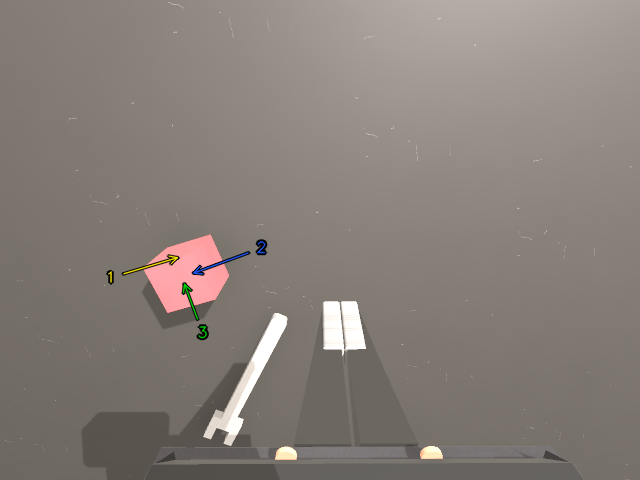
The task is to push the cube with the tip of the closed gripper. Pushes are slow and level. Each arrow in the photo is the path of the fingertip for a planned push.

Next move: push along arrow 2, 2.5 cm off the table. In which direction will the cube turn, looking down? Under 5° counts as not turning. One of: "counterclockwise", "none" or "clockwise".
none
